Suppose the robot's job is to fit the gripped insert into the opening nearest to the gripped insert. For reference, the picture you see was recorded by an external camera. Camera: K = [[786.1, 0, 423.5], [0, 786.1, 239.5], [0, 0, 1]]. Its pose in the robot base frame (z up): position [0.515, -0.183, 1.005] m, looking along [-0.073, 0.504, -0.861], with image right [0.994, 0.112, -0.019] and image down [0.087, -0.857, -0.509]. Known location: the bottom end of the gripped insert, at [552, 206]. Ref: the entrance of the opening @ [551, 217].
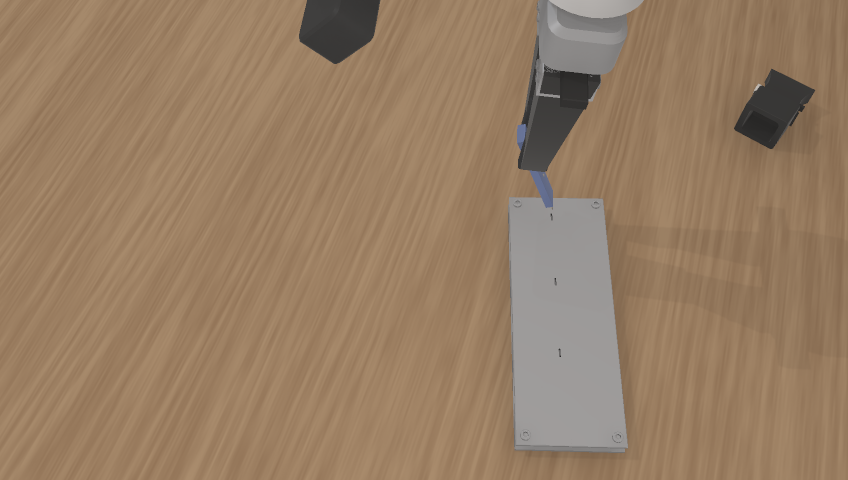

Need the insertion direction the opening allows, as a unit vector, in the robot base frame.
[0.00, 0.00, -1.00]
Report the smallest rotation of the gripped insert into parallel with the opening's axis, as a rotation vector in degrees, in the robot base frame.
[-1, 20, 0]
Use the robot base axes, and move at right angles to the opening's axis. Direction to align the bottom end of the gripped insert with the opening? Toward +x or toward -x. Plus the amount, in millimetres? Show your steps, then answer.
Move to the right ≈ 0.8 mm, along [0.99, -0.15, 0.00]
Move further from the camera ≈ -1.2 mm, along [0.15, 0.99, 0.00]
x: 0.8 × 0.99 + -1.2 × 0.15 = 0.6 mm
So: +x, 0.6 mm
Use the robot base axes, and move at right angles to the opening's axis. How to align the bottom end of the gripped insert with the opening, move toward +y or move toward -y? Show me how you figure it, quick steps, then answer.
Move to the right ≈ 0.8 mm, along [0.99, -0.15, 0.00]
Move further from the camera ≈ -1.2 mm, along [0.15, 0.99, 0.00]
y: 0.8 × -0.15 + -1.2 × 0.99 = -1.3 mm
So: -y
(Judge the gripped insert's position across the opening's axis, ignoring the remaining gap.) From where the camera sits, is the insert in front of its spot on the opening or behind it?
behind
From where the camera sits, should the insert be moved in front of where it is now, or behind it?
in front
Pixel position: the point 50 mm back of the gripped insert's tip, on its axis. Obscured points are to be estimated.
[533, 163]
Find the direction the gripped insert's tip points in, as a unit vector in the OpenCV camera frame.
[0.36, 0.49, 0.79]
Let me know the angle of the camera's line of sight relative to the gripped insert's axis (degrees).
35 degrees
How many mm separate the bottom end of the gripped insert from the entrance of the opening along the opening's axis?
10.6 mm
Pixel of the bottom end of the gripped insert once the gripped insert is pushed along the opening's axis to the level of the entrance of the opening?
[550, 215]
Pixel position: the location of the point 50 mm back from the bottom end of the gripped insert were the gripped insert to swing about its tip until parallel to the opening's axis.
[562, 161]
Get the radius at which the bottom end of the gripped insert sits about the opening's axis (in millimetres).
1.5 mm
